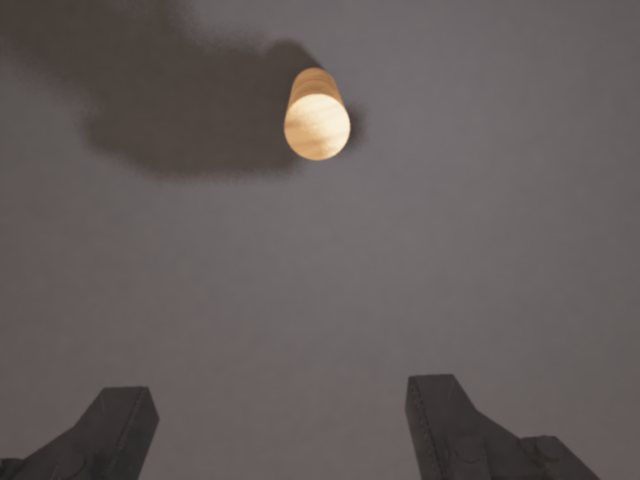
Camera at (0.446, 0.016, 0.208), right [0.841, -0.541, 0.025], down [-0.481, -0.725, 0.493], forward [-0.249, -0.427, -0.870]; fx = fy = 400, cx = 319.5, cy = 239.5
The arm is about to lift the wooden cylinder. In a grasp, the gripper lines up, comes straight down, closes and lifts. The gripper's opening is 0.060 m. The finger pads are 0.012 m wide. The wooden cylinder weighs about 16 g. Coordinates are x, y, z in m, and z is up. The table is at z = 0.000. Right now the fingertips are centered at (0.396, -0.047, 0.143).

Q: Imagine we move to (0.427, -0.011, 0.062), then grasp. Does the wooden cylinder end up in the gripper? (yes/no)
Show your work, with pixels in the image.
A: Open fingertips: (222, 122) and (390, 116)
Their height above the table: 0.062 m
Way in: clear.
The fingers overlap it by 0.009 m from their tips.
Width at the pads: 0.021 m
Once gripped, the pads press on it head-on.
Weight: about 16 g
Center of mass: (315, 106), 0.001 m horizontally from the middle of where it's gripped
The pads can hold that.
Answer: yes

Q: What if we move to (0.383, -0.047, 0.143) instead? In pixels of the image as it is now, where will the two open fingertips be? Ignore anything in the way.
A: (114, 423) and (357, 414)

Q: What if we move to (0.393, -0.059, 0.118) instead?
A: (202, 360) and (397, 352)

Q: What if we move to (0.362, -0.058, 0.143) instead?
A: (89, 472) and (310, 463)

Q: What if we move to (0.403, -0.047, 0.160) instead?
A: (150, 462) and (453, 449)

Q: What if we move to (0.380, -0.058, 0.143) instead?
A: (137, 450) and (368, 440)
